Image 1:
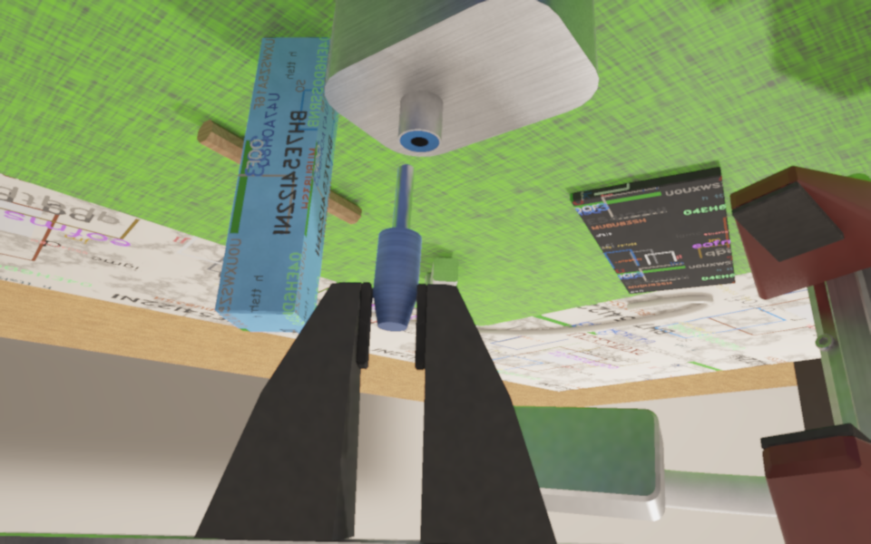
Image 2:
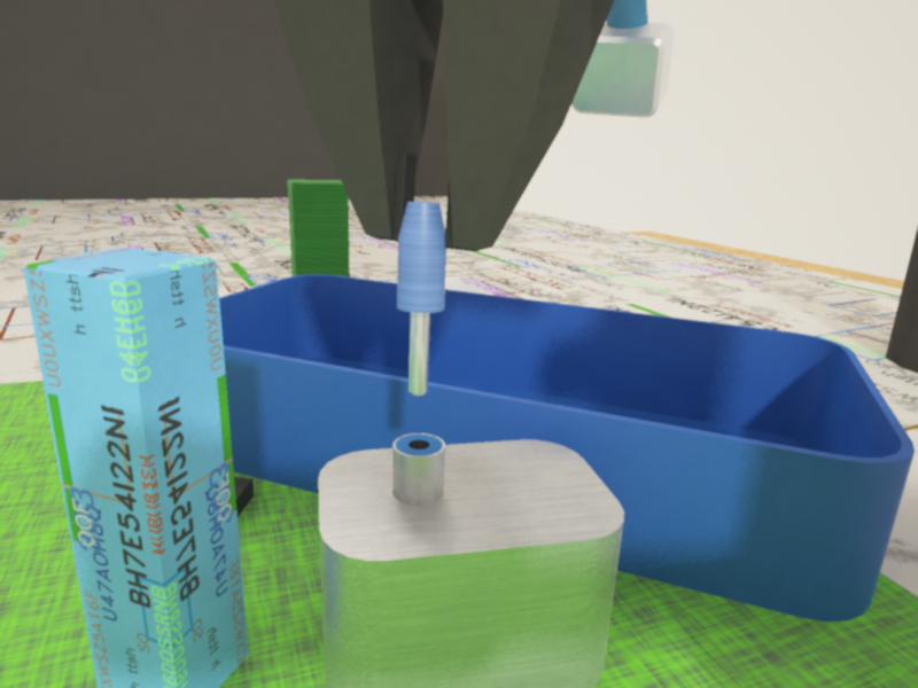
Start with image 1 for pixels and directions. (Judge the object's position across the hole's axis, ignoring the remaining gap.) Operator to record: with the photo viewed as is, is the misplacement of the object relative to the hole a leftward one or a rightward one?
Leftward

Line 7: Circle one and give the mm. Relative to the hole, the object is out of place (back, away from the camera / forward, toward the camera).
Forward, toward the camera, 3.8 mm

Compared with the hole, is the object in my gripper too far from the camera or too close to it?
It's too close to the camera.

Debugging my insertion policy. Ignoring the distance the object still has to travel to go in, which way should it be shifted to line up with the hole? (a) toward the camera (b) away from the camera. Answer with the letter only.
b

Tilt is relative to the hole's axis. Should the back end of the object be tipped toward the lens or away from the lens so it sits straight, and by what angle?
Away from the lens, 3°

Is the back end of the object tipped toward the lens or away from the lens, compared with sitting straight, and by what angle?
Toward the lens, 3°
